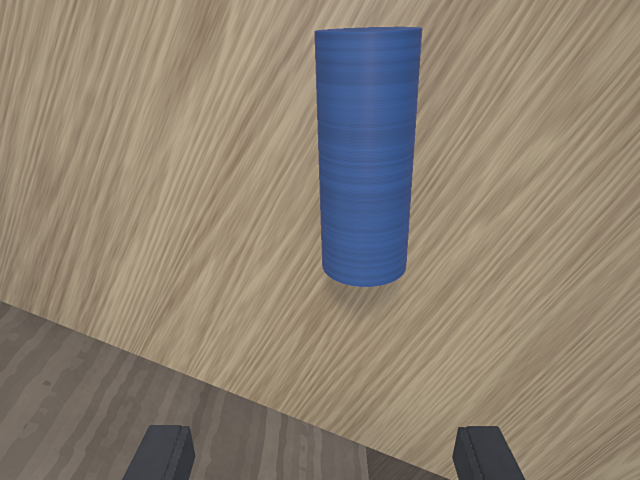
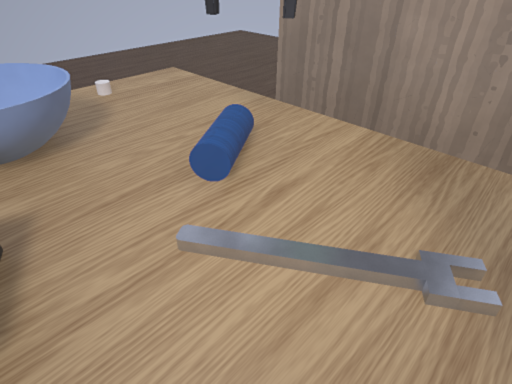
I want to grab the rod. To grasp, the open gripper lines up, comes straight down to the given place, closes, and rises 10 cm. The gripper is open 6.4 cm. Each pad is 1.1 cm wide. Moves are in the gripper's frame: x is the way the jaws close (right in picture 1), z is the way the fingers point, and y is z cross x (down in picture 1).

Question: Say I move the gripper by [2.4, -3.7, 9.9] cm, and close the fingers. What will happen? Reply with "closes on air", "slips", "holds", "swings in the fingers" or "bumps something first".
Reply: slips

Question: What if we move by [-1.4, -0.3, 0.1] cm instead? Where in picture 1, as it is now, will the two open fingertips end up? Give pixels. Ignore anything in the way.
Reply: [134, 428] and [396, 429]

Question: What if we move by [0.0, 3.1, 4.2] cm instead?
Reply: [234, 400] and [412, 401]

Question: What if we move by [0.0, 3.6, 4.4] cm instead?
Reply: [237, 405] and [410, 405]

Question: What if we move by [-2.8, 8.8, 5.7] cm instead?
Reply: [190, 466] and [333, 466]

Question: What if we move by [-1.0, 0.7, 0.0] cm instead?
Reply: [157, 458] and [410, 460]

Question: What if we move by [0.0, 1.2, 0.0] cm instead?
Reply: [199, 473] and [447, 474]
